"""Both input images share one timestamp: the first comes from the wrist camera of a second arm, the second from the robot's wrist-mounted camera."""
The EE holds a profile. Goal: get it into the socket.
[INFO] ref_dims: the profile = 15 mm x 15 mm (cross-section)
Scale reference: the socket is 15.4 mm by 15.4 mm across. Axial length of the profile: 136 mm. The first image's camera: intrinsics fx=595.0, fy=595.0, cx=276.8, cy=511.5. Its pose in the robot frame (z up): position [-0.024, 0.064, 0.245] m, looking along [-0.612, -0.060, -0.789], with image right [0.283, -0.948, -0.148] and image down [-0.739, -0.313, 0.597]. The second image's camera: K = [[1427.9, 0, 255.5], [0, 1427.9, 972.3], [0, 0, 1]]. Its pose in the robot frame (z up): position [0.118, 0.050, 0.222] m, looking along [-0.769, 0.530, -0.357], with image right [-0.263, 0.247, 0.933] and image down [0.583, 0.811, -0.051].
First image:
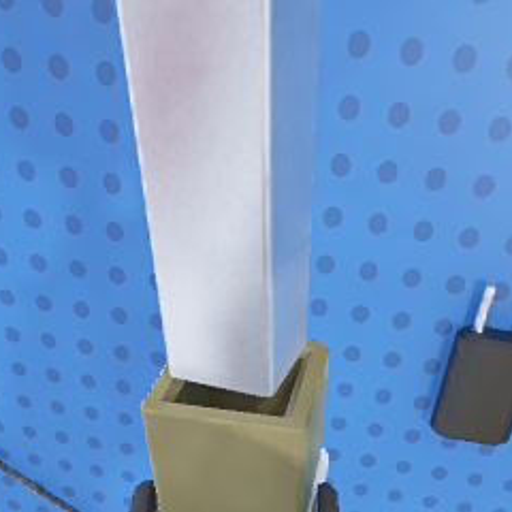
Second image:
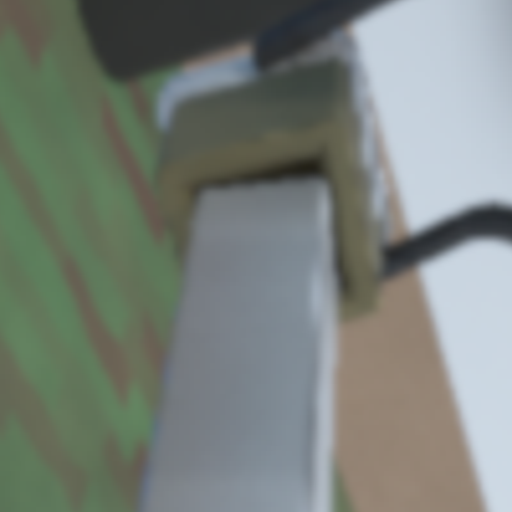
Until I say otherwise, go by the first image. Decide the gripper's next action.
Roll the profile 9° anticlockwise, as seen from its rear end. Then guide it straight in.
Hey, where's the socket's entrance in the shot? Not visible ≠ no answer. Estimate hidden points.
(240, 373)
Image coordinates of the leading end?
(239, 358)
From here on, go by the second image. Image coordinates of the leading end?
(268, 253)
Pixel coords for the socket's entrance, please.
(270, 244)
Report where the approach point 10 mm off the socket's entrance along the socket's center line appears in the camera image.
(266, 281)
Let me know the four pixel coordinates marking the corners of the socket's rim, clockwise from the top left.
(188, 193), (319, 158), (348, 292), (225, 323)
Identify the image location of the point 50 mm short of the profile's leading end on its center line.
(244, 480)
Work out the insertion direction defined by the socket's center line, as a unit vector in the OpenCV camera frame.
[0.05, -0.75, 0.66]
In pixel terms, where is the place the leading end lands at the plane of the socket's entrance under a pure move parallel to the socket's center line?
(269, 245)
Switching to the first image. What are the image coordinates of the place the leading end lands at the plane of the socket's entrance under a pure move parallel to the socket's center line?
(240, 372)
